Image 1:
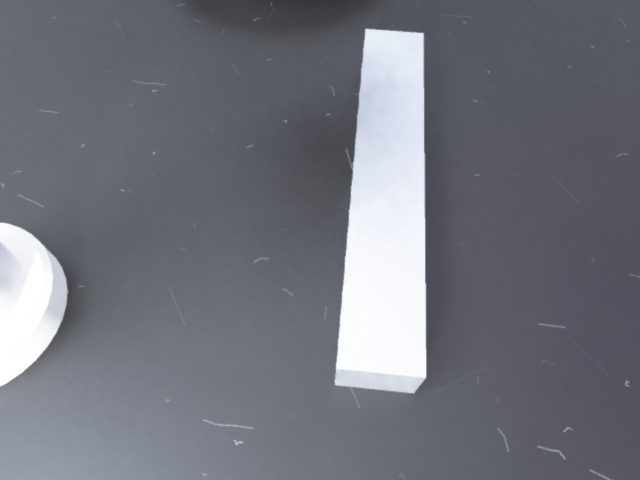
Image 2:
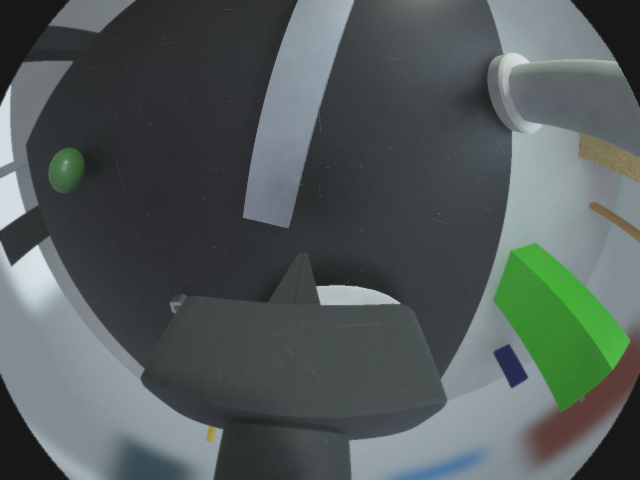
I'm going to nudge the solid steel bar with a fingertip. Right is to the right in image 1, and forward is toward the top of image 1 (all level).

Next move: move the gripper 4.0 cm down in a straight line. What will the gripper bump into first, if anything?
Nothing
